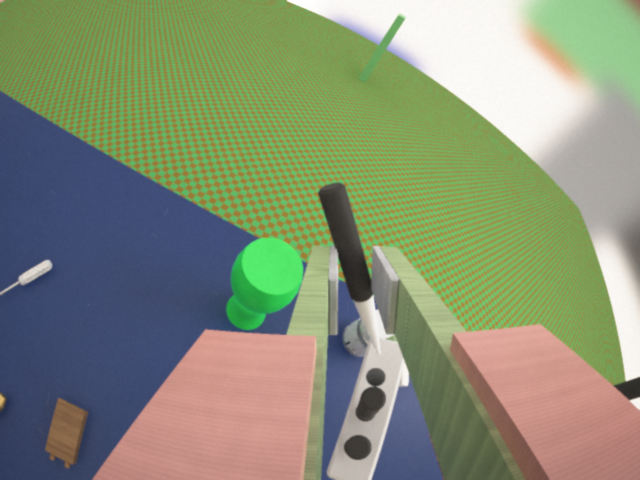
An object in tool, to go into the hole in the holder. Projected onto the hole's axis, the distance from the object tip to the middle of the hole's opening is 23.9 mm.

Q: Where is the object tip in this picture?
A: (378, 353)
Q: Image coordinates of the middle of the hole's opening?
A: (375, 377)
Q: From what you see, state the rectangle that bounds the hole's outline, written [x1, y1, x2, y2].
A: [366, 367, 385, 386]
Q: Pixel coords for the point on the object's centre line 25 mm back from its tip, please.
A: (366, 308)
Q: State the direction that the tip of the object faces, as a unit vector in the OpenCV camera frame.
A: [0.29, 0.88, 0.38]
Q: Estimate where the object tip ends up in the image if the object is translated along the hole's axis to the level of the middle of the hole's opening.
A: (373, 367)
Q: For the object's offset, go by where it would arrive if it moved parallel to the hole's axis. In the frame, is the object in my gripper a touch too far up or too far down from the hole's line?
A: up
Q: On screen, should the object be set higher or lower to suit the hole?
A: lower
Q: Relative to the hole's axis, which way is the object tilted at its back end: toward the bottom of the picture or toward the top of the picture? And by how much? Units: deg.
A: 28° up
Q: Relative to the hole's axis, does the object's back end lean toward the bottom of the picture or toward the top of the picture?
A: Up
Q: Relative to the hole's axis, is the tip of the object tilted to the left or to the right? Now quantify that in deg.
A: 14° right
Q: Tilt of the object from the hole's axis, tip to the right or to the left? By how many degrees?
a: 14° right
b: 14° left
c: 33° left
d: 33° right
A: a
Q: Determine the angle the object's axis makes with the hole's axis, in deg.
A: 31
